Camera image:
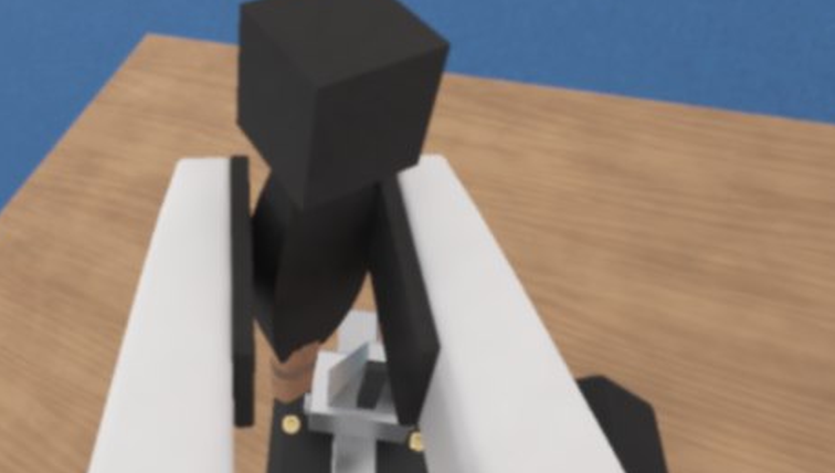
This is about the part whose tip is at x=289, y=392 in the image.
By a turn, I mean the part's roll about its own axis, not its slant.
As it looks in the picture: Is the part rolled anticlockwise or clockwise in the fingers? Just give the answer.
Anticlockwise
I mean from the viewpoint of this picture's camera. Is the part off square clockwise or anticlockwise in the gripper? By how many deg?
Anticlockwise, 27 deg
